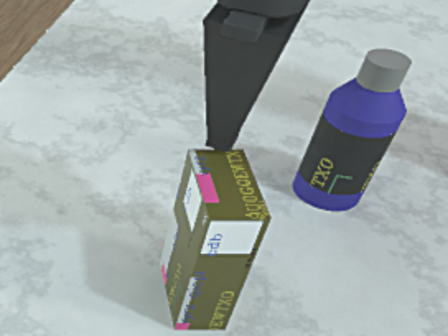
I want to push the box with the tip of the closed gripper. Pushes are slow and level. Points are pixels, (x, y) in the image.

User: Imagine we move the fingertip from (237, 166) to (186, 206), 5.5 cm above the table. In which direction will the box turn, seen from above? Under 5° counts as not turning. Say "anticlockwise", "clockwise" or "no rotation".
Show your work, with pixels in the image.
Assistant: In the image, it goes mostly left.
The center of mass is at (207, 243). Projected to the push's height, it's at (211, 231).
The push's line passes above the center of mass.
Pushing left, above the center of mass, turns it counterclockwise.
Answer: anticlockwise
